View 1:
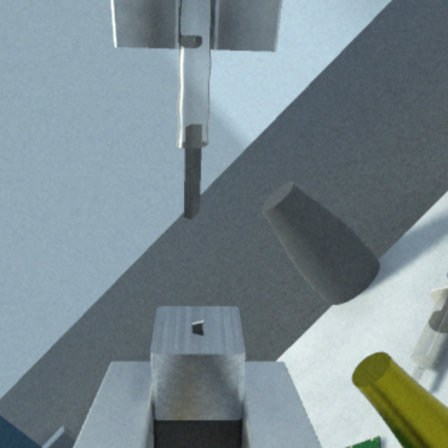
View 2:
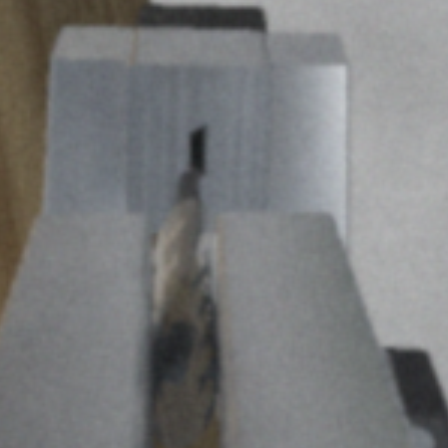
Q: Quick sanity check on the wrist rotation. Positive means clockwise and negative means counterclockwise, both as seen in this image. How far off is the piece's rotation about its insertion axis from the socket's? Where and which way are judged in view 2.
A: 13°
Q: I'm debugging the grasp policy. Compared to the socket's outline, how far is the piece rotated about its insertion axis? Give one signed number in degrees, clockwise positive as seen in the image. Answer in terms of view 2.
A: 13°
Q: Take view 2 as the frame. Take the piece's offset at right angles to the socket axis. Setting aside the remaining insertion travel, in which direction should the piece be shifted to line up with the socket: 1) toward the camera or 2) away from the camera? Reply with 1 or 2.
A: 2
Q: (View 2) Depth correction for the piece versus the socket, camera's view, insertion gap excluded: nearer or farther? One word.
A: farther
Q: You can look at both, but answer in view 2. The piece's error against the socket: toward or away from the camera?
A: Toward
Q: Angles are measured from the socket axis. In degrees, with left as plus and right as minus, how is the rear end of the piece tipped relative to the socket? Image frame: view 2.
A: -2°
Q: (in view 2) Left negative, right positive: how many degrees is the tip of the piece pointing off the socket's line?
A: -2°
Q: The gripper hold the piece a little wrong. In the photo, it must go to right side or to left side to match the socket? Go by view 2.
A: Right side
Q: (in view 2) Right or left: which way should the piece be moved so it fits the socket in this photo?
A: right
